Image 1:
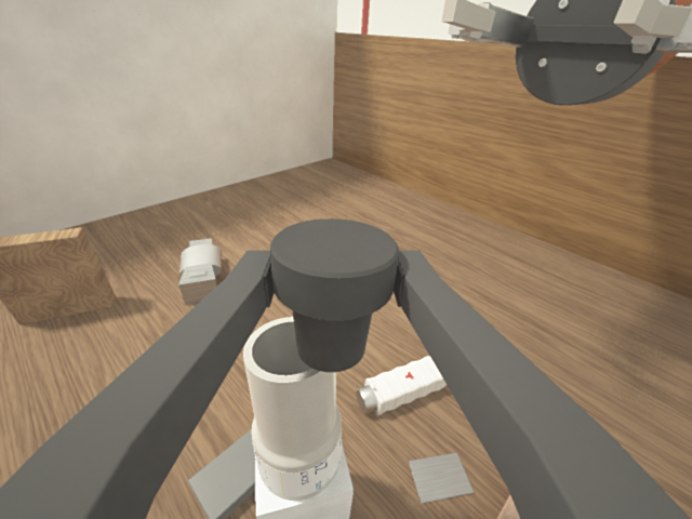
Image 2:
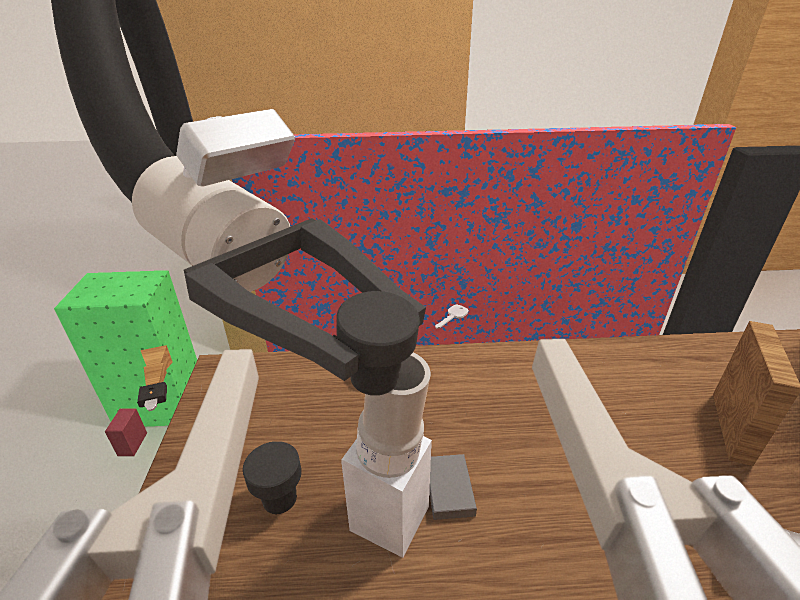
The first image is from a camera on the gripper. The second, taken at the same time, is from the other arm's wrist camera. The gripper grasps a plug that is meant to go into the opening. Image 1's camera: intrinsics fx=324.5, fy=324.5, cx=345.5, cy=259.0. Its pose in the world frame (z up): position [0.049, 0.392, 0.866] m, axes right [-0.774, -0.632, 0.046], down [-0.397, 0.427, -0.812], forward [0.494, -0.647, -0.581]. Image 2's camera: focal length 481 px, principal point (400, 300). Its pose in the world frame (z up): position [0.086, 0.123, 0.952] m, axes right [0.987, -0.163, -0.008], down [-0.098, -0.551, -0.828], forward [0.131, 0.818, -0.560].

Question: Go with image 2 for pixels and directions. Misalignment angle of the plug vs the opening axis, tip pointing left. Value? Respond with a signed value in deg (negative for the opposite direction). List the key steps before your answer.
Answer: Tip at (374, 376)
30 mm back along its center line: (376, 338)
If it were straight, that would be at (378, 337)
The difference has a component of 1.2 px left
At about 1.88 px/mm, that's 1.2 / 1.88 = 0.6 mm
Its rear end leans asin(0.6 / 30) = 1° that way, so its tip points right
Answer: -1

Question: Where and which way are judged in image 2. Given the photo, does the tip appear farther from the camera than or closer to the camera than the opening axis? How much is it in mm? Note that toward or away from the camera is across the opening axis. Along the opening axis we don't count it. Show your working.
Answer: Image 2: tip at (374, 376), opening at (398, 370)
Image 1: tip at (331, 345), opening at (290, 345)
Let g be the gap along the axis, d the offset away from image 2's camera, and s the offset to the right in image 2
s ≈ -13.7 mm
In image 2 it looks -5.4 mm out along the axis: 0.7 g + 0.71 d + 0.02 s = -5.4
In image 1 it looks -2.1 mm out along the axis: 0.73 g - 0.3 d + 0.62 s = -2.1
Solving: g = 4.1 mm, d = -11.3 mm
Answer: Closer, 11.3 mm

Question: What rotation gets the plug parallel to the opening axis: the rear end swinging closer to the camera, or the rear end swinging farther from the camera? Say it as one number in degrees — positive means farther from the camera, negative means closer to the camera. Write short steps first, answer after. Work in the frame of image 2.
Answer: If it were straight, the plug would be seen about 44° from end-on
It's seen about 42° from end-on
Its rear end leans 44 - 42 = 2° closer to the camera, so its tip points farther from the camera
Answer: 2

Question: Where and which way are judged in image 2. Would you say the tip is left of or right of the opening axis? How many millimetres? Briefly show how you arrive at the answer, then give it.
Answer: Tip at (374, 376), opening at (398, 370)
Gap along the axis ≈ 4.1 mm
Pushed straight in, it lands at (374, 381)
Its miss has a component of 23.4 px left
Scale that way ≈ 1.71 px/mm
Offset = 23.4 / 1.71 = 13.7 mm
Answer: Left, 13.7 mm
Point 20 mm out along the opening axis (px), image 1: (286, 307)
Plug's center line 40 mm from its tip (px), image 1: (334, 258)
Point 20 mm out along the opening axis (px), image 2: (402, 345)
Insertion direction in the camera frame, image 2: [-0.10, 0.79, 0.60]
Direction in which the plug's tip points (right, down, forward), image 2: [-0.08, 0.78, 0.62]
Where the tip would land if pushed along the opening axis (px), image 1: (331, 353)

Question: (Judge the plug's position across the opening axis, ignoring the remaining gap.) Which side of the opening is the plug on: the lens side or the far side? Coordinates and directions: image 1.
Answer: the lens side

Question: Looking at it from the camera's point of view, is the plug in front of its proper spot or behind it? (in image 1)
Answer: front
